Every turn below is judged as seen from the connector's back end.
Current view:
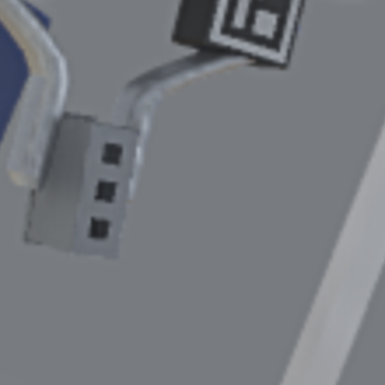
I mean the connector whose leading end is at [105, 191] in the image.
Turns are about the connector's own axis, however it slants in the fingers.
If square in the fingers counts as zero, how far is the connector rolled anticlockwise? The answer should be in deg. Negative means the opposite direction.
-5

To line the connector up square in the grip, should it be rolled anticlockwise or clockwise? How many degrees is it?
5 degrees anticlockwise

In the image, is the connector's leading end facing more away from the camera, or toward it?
toward
